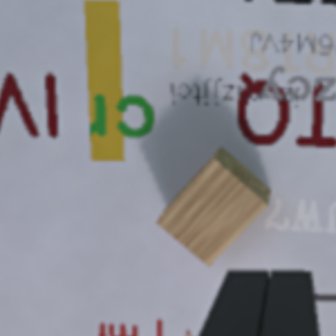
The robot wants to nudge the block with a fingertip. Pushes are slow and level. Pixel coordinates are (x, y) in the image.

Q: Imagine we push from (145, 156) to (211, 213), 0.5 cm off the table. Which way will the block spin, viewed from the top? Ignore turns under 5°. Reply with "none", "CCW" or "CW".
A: CCW
